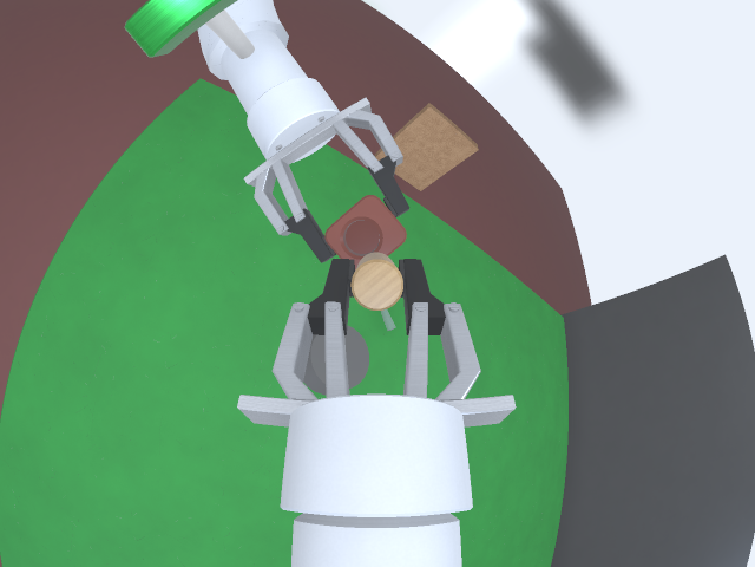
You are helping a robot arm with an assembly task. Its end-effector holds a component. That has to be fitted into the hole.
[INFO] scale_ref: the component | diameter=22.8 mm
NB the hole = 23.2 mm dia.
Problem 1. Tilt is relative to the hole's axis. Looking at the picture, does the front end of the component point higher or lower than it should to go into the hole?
lower
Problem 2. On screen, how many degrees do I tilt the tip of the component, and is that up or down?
2°, up
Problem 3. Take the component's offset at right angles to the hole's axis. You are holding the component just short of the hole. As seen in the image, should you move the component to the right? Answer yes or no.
No
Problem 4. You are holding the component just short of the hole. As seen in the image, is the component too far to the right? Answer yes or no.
Yes
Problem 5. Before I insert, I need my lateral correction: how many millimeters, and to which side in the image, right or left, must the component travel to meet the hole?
9 mm, left
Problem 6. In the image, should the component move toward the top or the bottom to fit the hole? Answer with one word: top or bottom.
top
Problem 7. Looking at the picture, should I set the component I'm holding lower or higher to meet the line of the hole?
higher
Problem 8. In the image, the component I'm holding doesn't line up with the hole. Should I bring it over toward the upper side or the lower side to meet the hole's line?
upper
